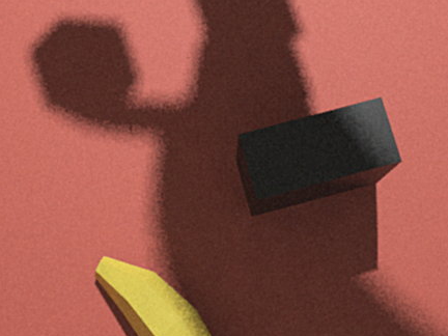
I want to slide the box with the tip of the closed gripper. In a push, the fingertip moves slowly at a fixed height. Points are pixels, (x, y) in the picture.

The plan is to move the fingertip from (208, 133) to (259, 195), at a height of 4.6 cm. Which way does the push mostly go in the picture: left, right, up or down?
down

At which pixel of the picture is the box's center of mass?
(312, 160)

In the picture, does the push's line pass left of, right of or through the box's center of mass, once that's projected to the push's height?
Left of it

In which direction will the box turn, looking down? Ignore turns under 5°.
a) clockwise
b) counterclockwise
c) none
b
